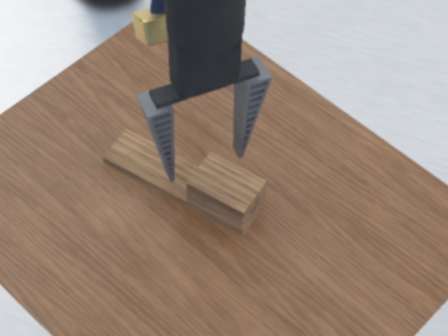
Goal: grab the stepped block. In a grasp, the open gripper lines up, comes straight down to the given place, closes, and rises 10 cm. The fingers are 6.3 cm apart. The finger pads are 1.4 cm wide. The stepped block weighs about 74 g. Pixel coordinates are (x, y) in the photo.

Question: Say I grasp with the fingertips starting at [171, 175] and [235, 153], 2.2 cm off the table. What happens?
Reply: It slips out as the fingers close.
